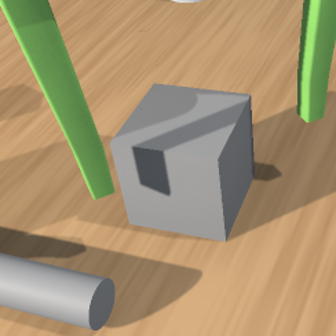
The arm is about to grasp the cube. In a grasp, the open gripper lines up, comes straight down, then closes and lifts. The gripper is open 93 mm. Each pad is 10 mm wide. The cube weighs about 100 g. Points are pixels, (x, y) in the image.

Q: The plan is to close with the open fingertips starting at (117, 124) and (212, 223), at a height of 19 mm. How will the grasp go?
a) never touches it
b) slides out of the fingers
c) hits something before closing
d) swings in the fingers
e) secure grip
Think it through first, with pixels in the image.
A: Way in: clear.
The fingers overlap it by 30 mm from their tips.
They meet a corner or a slope.
That's too steep for friction to hold.
Answer: b
